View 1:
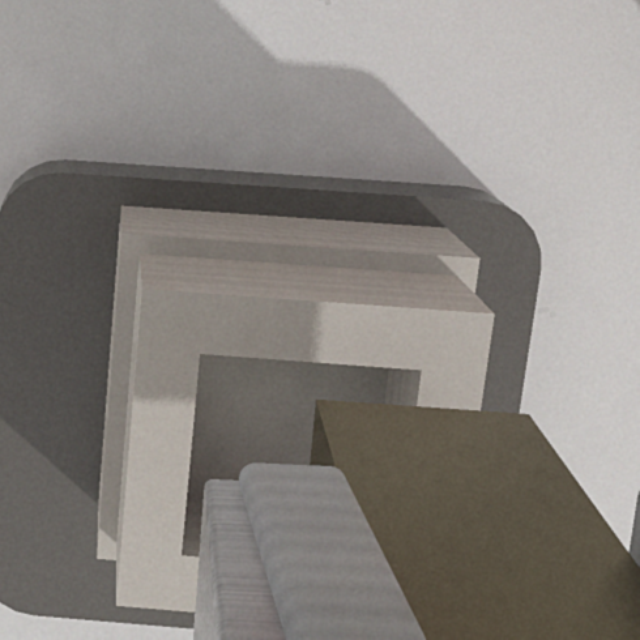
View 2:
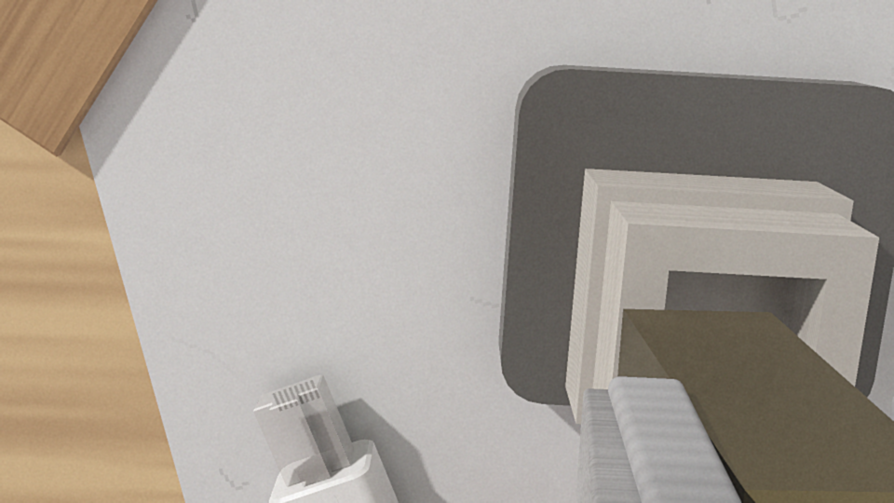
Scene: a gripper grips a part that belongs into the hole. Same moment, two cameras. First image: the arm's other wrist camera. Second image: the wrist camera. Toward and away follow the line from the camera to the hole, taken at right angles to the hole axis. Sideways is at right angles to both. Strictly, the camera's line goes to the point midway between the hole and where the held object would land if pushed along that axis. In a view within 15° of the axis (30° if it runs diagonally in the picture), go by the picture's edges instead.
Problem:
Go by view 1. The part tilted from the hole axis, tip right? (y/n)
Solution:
Yes
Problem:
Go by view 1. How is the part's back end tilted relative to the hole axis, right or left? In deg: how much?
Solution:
Left, 2°
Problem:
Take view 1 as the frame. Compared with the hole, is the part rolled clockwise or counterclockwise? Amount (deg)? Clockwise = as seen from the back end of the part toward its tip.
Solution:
Counterclockwise, 1°
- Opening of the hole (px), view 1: [298, 465]
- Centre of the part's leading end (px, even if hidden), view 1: [409, 500]
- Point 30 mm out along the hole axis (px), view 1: [347, 610]
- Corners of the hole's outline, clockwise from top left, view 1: [199, 353], [421, 370], [394, 572], [181, 555]
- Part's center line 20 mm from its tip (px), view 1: [450, 603]
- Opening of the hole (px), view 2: [737, 349]
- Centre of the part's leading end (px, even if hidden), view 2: [688, 378]
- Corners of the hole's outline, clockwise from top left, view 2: [668, 270], [826, 279], [804, 426], [652, 417]
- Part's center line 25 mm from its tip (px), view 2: [754, 469]
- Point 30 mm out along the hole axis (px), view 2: [815, 446]
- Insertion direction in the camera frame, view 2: [0.01, -0.24, 0.97]
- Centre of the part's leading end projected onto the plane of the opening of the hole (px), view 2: [673, 352]
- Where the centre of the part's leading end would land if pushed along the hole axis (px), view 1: [390, 462]
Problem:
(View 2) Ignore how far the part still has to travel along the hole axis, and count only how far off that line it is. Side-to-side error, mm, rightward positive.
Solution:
-9 mm
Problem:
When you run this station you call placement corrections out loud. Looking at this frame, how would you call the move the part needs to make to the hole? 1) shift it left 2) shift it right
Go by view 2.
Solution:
2
